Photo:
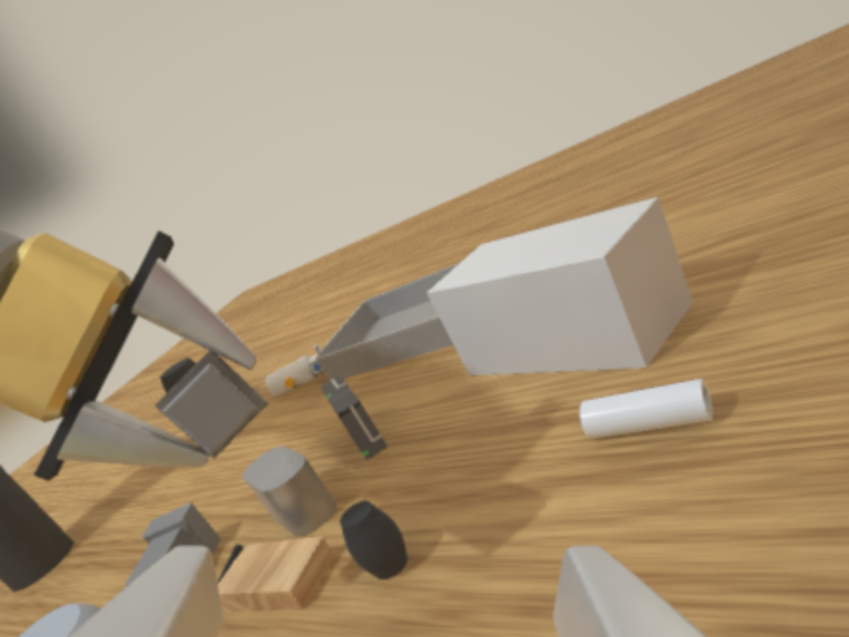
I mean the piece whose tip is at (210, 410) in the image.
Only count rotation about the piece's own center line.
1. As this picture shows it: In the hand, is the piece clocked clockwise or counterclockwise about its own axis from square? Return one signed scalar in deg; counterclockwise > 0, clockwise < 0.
-18

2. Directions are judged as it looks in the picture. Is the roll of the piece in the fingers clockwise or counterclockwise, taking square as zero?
clockwise

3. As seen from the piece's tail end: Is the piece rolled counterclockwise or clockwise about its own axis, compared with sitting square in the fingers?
counterclockwise

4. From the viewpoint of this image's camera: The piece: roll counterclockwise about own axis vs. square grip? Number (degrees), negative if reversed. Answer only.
-18
